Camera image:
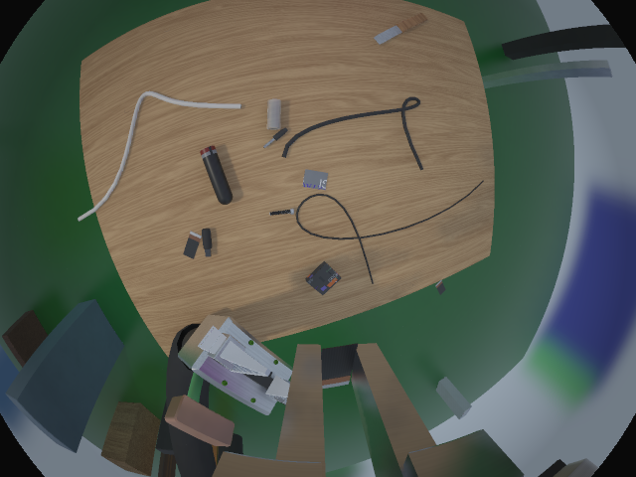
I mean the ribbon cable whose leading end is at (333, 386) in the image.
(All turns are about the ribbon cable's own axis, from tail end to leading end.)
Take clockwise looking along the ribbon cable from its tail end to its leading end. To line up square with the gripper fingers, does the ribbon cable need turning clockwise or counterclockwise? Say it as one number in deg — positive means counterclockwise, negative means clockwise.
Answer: -11.4
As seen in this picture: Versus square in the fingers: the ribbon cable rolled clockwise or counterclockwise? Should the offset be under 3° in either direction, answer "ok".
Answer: Counterclockwise
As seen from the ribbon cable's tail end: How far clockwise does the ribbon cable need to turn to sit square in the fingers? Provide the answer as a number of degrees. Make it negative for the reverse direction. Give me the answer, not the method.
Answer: 11.4
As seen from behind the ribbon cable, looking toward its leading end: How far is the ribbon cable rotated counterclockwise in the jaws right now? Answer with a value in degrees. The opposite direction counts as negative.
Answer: 11.4
